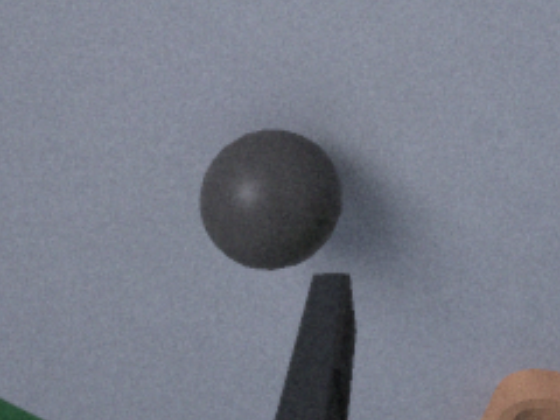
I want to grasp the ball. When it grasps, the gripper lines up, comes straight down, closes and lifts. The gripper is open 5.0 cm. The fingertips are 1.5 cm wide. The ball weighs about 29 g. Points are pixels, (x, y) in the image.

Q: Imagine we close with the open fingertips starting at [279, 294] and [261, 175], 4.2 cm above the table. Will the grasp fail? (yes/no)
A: yes
